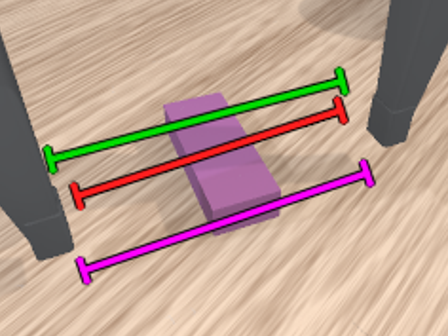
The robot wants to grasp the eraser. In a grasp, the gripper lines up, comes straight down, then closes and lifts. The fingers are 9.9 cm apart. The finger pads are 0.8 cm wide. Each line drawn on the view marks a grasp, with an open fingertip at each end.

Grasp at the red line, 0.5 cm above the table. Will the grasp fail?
No.
